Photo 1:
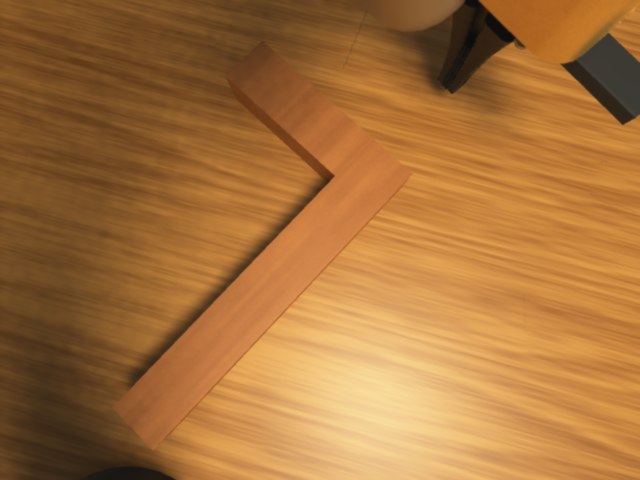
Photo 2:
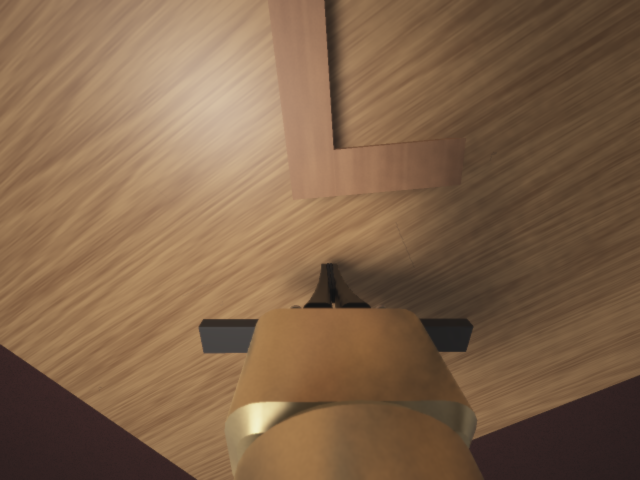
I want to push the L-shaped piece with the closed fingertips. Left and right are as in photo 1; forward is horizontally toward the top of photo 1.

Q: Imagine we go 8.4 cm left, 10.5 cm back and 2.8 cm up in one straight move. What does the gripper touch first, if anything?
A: Nothing
